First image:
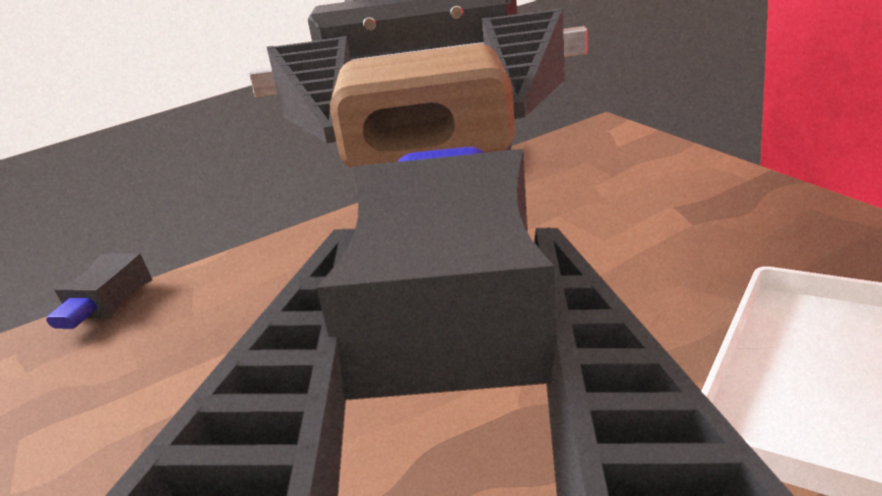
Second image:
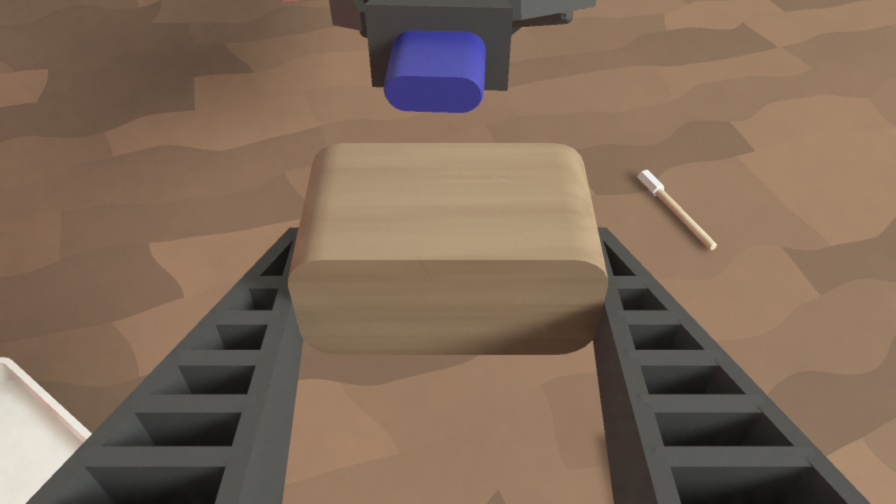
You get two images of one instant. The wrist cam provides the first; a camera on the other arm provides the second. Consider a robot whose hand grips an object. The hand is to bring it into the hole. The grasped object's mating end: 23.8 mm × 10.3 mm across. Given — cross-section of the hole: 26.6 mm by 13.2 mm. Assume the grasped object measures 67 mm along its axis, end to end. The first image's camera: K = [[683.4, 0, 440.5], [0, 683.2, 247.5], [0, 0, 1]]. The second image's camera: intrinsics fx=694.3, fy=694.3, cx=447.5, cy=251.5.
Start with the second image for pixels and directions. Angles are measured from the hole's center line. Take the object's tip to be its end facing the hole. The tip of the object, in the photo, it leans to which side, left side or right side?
left
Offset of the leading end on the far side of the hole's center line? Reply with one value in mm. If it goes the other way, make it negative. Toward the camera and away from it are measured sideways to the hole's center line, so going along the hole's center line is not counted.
-0.2
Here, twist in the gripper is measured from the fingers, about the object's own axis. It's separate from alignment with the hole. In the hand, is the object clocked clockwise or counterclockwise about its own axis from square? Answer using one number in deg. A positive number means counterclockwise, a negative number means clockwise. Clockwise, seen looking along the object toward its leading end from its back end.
5.9
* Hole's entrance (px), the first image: (408, 127)
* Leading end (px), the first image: (442, 168)
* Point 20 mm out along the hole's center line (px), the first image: (409, 153)
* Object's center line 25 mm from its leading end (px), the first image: (442, 216)
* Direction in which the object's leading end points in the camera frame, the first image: [0.00, -0.51, 0.86]
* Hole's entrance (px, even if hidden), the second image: (470, 190)
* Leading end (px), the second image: (433, 94)
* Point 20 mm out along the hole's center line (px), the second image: (468, 130)
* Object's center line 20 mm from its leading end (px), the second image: (438, 50)
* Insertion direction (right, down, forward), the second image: [0.00, 0.73, -0.68]
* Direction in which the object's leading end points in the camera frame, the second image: [-0.06, 0.72, -0.69]
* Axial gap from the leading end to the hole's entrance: 33.4 mm
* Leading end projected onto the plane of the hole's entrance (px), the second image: (430, 189)
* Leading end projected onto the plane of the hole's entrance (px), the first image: (436, 123)
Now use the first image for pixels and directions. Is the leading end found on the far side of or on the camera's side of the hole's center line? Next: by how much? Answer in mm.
0.6 mm to the camera's side
